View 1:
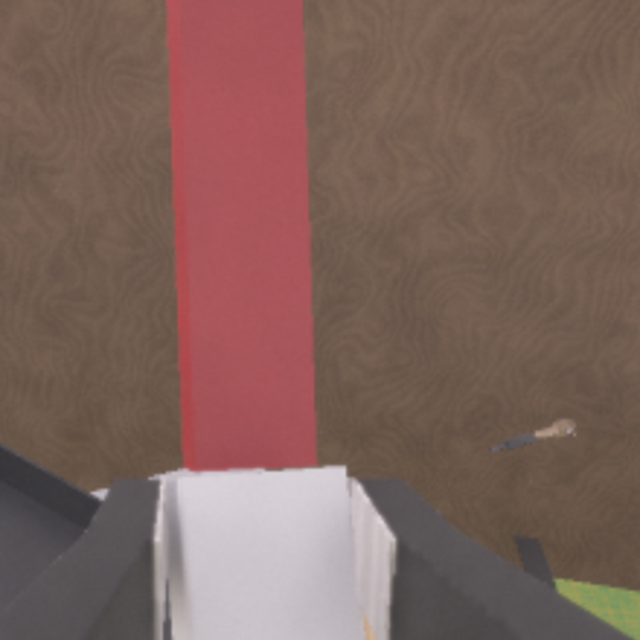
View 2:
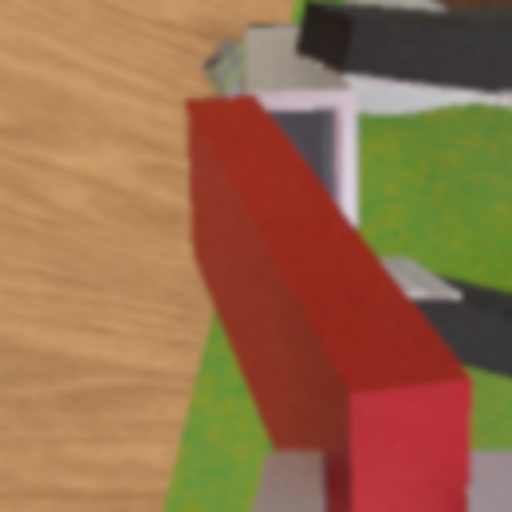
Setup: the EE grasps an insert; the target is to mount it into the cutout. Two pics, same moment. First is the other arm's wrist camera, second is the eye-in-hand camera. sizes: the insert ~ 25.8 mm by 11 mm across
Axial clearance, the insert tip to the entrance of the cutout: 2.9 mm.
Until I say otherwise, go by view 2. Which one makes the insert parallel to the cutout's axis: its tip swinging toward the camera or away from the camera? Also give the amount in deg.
toward, 1 degree
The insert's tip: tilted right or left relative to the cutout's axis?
left
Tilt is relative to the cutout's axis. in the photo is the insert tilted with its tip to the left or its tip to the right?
left
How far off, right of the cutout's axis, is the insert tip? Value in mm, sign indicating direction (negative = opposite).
-12.4
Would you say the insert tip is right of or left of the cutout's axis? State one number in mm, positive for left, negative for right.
12.4
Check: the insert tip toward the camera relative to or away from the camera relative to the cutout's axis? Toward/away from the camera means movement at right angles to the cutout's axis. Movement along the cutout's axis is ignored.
toward
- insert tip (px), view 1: [248, 467]
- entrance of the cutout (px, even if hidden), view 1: [250, 476]
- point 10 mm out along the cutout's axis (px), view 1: [245, 425]
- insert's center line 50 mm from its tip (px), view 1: [240, 226]
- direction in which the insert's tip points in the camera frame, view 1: [0.04, 1.00, 0.03]
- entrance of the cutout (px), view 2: [301, 189]
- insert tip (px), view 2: [223, 175]
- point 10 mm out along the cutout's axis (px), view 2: [303, 209]
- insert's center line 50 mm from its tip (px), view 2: [285, 288]
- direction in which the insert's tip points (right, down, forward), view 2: [-0.27, -0.22, 0.94]
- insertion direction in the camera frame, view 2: [-0.10, -0.24, 0.97]
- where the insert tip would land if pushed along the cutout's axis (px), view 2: [223, 169]
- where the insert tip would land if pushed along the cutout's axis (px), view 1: [250, 480]
